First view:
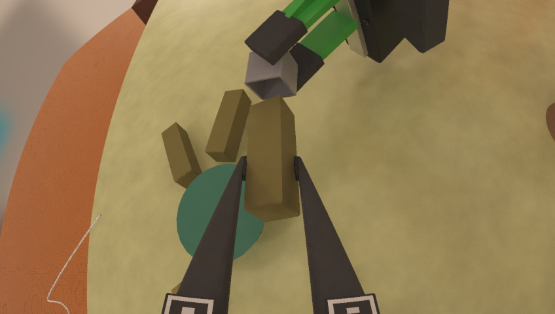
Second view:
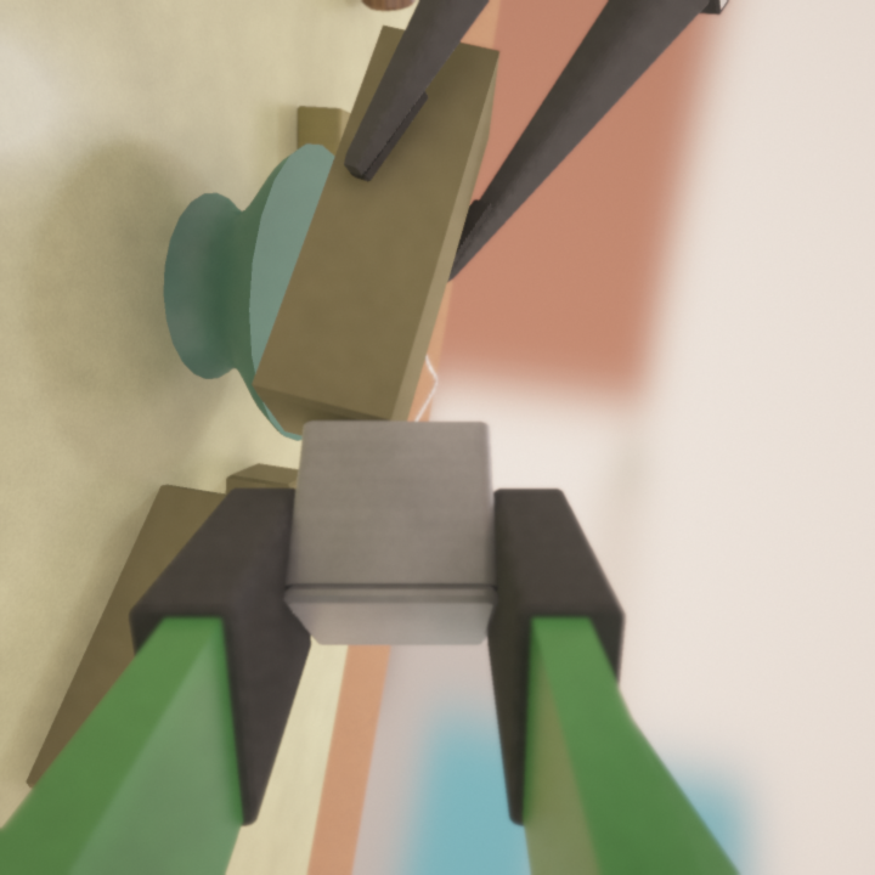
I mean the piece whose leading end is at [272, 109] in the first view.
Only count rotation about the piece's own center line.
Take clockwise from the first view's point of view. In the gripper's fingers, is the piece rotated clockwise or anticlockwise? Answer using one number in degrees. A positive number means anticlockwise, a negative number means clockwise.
28
